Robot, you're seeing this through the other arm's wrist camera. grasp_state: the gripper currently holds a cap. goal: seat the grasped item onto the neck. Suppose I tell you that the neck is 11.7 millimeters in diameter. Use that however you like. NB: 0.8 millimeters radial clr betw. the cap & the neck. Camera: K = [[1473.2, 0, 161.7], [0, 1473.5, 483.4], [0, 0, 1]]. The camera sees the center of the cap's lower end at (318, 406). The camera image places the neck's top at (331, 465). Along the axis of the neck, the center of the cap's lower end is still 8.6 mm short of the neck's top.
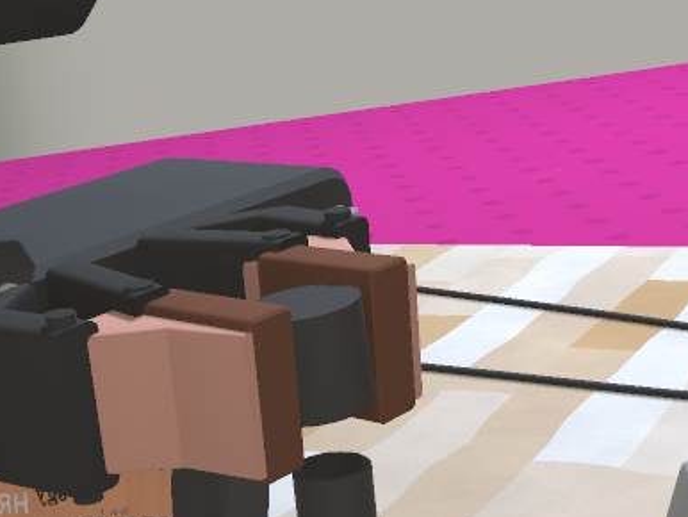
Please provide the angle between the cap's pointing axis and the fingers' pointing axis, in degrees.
86
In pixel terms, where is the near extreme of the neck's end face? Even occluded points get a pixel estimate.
(333, 480)
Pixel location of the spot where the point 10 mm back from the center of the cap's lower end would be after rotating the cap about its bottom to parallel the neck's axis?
(311, 340)
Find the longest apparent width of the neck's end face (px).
80
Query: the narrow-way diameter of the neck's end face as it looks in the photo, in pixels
29
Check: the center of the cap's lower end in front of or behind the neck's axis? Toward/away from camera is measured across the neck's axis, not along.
Behind
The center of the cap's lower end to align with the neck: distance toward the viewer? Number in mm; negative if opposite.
3
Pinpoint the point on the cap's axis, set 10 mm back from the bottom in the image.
(307, 341)
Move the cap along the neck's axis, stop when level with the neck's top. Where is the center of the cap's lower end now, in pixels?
(324, 460)
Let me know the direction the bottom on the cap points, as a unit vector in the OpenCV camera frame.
[0.20, 0.91, 0.37]
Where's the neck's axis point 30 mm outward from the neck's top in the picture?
(310, 266)
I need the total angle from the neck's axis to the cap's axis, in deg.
3
